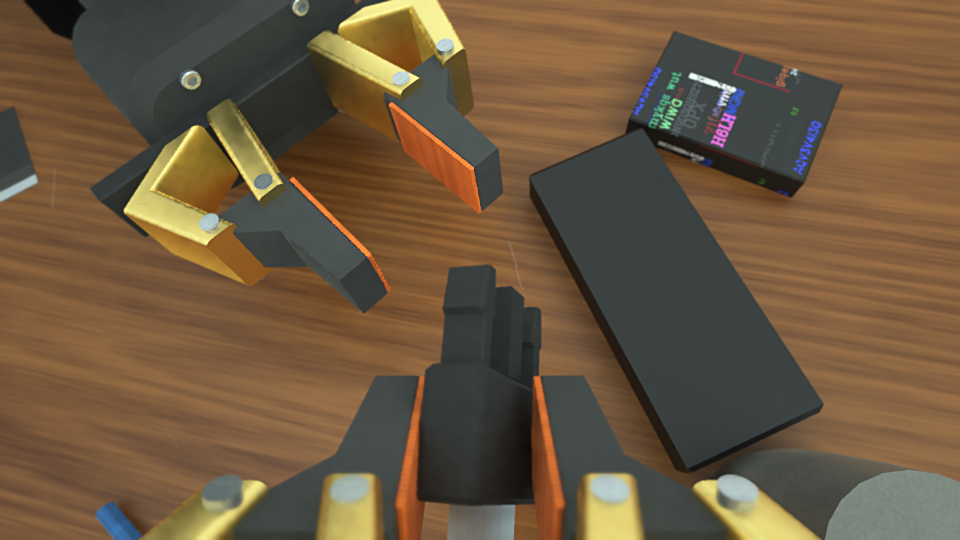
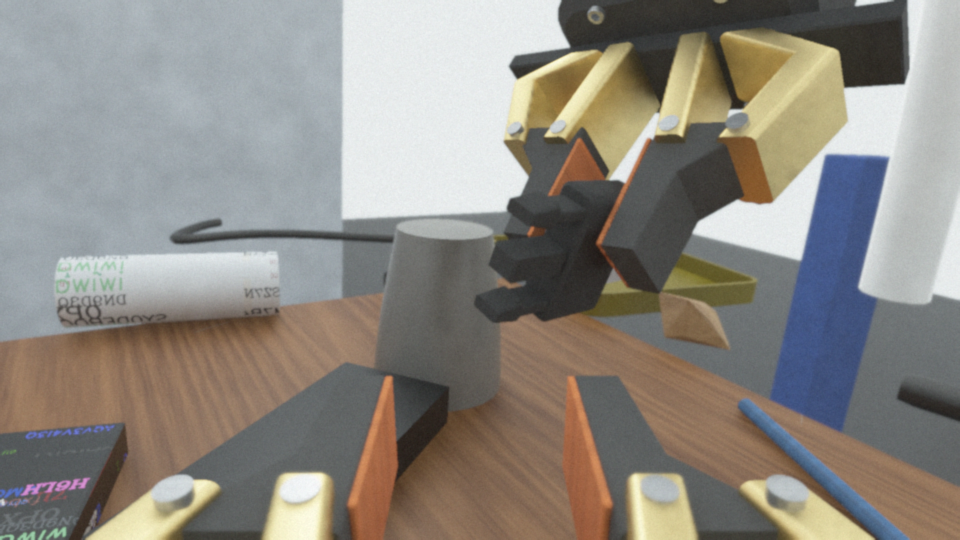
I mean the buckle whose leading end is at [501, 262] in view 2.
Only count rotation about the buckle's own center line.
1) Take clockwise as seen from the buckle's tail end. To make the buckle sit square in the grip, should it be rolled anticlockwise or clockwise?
Clockwise
